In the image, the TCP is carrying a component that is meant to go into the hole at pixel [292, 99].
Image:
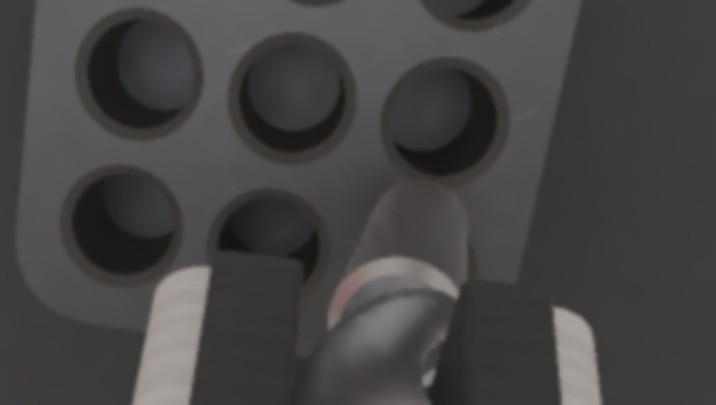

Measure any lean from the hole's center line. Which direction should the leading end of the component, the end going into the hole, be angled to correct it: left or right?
left
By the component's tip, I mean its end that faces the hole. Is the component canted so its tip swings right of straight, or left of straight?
Right
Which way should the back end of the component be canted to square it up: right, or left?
It should be canted right.
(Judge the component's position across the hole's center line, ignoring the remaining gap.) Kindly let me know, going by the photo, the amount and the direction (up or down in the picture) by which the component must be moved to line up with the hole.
Up, 15.0 mm
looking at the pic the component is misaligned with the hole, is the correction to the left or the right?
to the left
